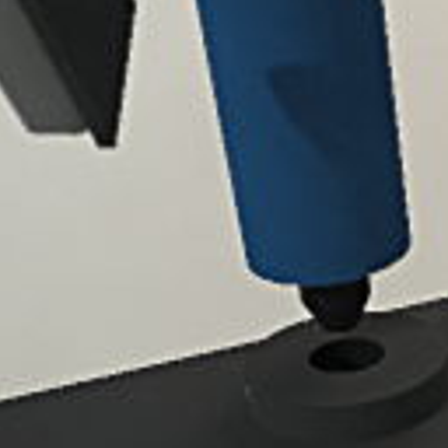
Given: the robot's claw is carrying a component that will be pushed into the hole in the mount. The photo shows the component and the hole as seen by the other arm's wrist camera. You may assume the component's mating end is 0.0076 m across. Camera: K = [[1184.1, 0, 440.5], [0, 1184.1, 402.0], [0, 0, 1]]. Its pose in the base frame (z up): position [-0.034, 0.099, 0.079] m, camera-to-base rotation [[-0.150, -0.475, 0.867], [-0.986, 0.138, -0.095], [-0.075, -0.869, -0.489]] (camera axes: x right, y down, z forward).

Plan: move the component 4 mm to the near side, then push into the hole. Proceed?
Yes. It's already straight, so go ahead.

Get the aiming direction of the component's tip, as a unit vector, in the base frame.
[0.03, -0.02, -1.00]

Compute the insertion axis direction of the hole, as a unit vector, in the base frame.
[0.00, 0.00, -1.00]

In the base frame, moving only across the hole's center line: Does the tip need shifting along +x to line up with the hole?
No
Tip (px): [340, 324]
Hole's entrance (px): [346, 354]
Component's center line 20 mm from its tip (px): [312, 142]
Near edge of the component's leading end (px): [341, 332]
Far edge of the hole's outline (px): [344, 338]
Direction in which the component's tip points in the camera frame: [0.09, 0.85, 0.52]
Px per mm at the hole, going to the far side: 4.3
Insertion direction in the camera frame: [0.07, 0.87, 0.49]
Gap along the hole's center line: 2 mm
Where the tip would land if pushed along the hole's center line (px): [342, 337]
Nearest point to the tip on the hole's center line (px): [345, 341]
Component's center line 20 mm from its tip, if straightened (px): [316, 139]
